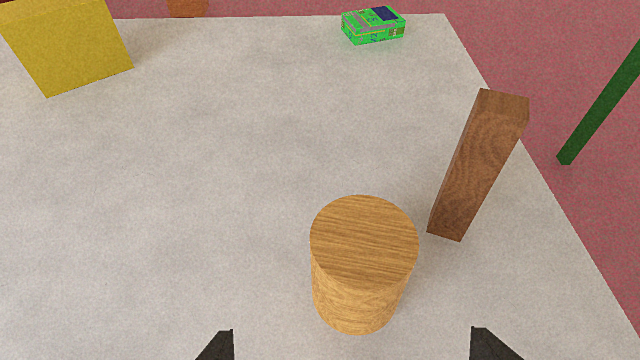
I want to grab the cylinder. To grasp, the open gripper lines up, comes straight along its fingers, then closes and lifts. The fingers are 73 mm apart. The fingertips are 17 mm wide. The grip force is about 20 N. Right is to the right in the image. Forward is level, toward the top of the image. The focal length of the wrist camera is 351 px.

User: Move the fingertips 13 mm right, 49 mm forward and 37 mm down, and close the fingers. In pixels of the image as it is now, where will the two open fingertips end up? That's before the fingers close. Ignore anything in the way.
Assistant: (292, 266) and (443, 264)

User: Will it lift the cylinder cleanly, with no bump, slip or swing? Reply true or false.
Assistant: false

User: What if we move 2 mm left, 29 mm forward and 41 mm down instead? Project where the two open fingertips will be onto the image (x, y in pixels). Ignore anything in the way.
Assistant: (256, 310) and (417, 309)
